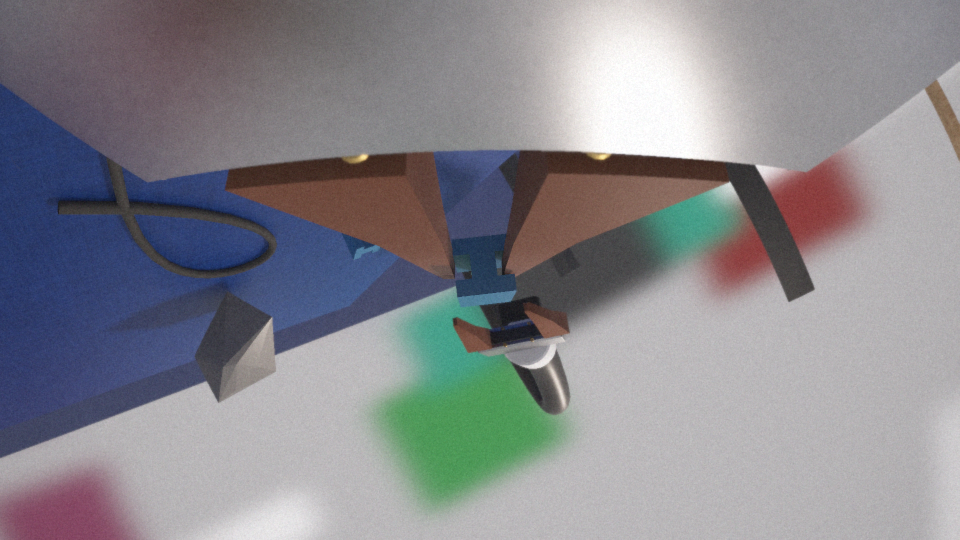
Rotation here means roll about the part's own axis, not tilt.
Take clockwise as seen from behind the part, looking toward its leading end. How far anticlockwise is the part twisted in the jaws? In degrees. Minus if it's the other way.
5.7

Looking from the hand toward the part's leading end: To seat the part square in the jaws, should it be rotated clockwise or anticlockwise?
Clockwise

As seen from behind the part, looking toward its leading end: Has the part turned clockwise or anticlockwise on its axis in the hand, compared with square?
Anticlockwise
